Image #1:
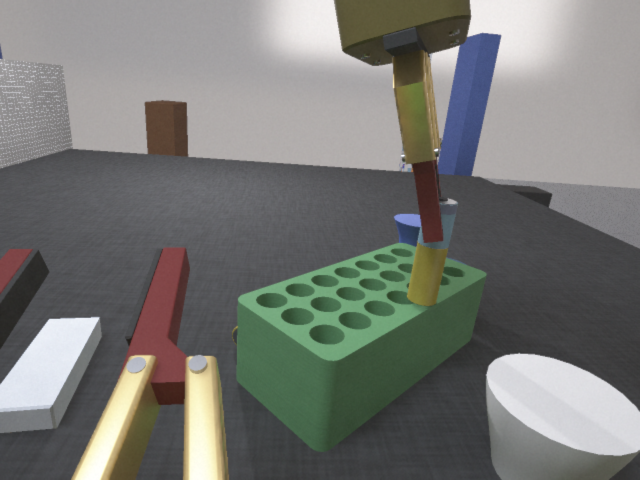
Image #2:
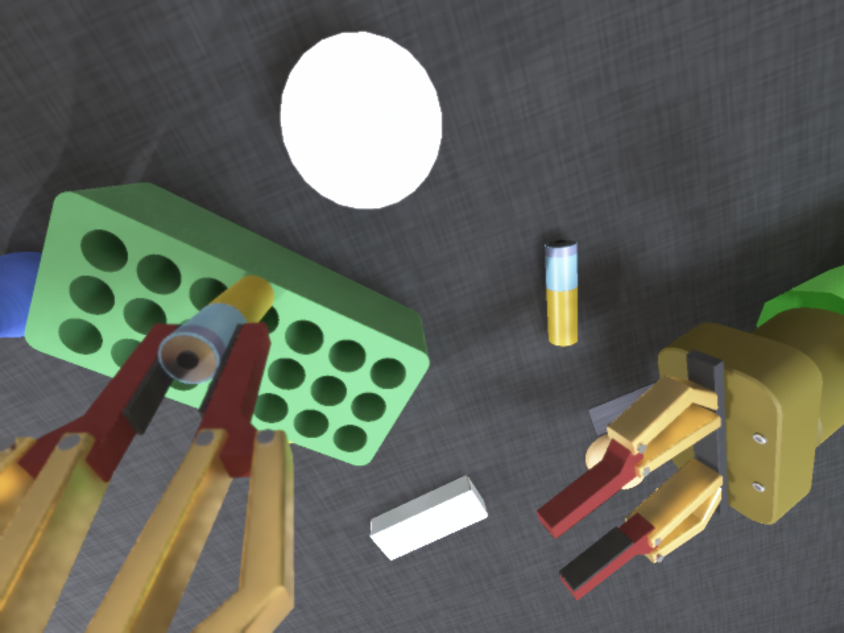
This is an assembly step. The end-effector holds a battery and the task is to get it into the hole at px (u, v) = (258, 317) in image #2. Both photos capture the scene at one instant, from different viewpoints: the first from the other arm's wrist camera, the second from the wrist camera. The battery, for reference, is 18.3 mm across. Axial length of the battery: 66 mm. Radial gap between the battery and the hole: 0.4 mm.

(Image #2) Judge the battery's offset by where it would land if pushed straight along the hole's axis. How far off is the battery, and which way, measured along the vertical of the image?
12.6 mm toward the top
